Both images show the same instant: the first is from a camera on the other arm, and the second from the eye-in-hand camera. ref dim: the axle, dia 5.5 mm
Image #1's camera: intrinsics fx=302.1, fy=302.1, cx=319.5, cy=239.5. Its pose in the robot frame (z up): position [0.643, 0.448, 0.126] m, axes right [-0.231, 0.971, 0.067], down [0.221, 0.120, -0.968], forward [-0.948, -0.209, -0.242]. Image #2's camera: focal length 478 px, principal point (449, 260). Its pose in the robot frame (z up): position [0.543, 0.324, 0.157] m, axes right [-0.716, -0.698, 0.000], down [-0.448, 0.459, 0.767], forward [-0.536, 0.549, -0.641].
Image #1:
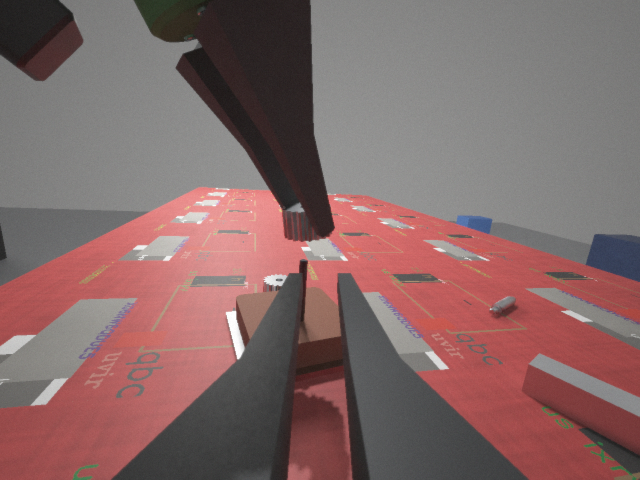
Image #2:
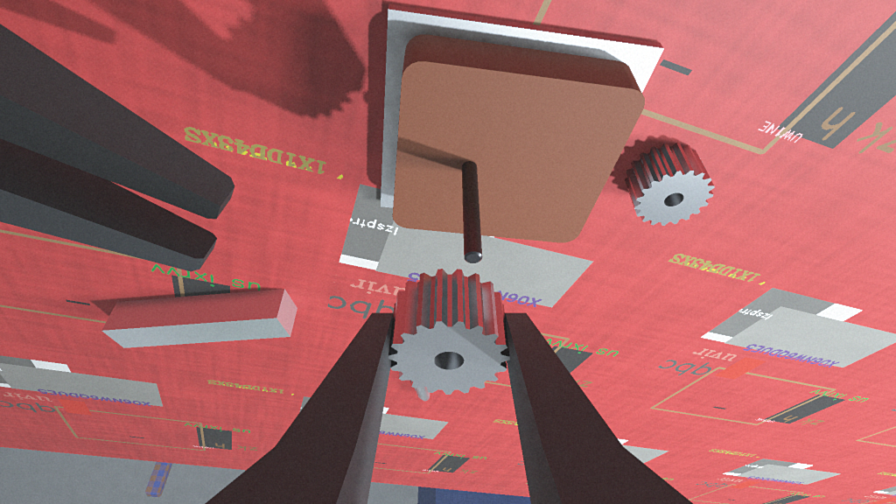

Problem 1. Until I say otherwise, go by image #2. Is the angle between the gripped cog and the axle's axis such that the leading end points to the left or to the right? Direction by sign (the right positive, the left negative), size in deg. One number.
-0.2
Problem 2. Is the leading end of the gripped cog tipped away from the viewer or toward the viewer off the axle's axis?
away
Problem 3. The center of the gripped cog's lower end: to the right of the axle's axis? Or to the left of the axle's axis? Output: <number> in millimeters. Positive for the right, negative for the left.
-7.2
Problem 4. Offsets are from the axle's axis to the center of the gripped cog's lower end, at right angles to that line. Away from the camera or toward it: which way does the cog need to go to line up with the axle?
away
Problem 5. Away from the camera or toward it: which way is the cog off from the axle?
toward
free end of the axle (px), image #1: (303, 260)
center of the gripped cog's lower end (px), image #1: (308, 234)
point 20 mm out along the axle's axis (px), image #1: (305, 230)
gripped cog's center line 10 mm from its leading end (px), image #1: (307, 218)
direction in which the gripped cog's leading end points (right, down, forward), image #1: [0.05, 0.95, 0.31]
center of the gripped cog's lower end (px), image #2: (449, 308)
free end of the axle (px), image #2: (473, 258)
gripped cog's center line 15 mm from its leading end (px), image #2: (448, 353)
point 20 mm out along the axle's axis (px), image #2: (475, 314)
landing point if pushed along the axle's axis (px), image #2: (449, 254)
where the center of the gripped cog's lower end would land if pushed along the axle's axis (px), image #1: (306, 263)
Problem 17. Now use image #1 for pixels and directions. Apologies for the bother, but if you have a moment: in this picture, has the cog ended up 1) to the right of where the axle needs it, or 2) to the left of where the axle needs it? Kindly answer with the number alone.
1
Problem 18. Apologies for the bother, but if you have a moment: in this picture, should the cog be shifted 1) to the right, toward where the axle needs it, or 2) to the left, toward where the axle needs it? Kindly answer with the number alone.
2
